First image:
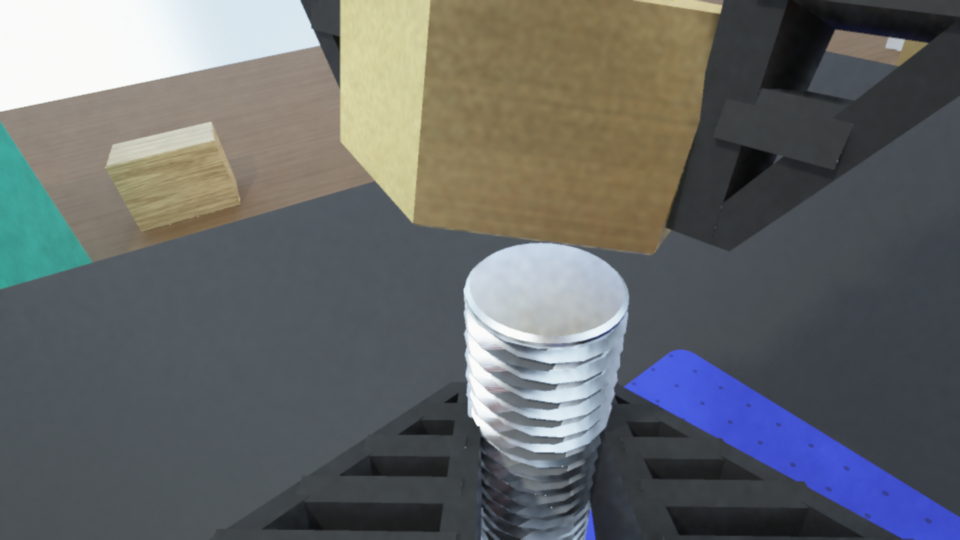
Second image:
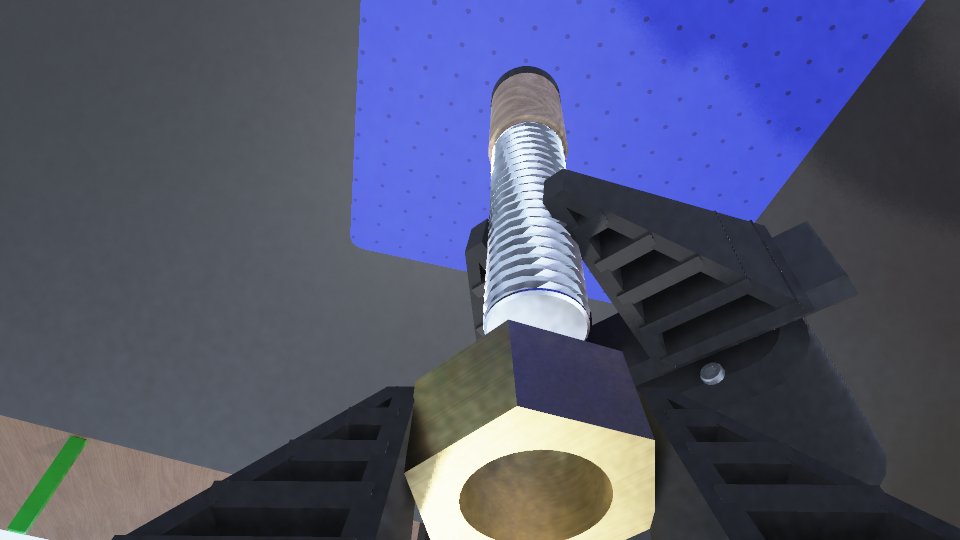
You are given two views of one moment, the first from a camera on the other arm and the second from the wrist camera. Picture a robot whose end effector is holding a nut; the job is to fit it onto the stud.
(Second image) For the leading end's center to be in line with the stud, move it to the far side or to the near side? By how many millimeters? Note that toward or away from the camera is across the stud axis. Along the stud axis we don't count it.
near side, 2 mm
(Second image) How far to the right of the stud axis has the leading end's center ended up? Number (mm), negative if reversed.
-2
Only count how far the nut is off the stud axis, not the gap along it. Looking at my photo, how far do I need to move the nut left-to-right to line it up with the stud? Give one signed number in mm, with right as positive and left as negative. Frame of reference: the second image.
+2 mm
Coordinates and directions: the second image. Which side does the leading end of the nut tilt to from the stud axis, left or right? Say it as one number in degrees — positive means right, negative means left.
-4.3
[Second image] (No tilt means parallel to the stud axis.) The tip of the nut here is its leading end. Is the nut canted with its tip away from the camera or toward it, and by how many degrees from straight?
Tip away from the camera, 8.6°
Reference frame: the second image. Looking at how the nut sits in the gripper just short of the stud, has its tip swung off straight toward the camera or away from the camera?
Its tip has swung 8.6° away from the camera.
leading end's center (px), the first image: (523, 169)
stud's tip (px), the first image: (546, 284)
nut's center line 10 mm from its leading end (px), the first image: (541, 66)
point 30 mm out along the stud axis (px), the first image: (566, 3)
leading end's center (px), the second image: (524, 407)
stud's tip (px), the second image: (536, 330)
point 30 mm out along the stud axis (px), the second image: (544, 491)
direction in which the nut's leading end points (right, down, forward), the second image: [-0.02, -0.53, 0.85]
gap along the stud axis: 15 mm
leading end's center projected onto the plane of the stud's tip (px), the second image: (523, 338)
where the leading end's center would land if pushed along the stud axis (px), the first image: (518, 285)
